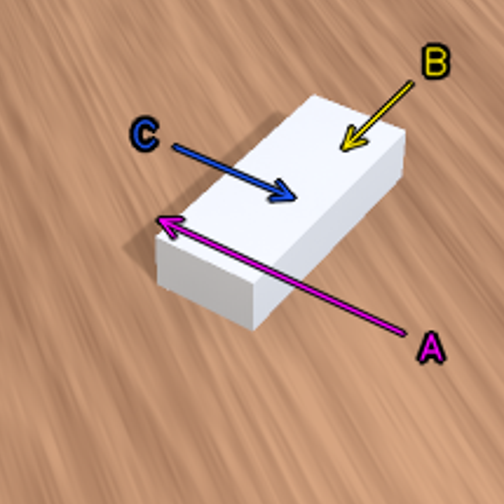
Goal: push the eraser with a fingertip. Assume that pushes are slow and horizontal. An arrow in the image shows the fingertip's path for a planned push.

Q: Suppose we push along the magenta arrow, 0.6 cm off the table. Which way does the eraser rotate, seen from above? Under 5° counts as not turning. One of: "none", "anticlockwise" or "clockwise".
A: clockwise
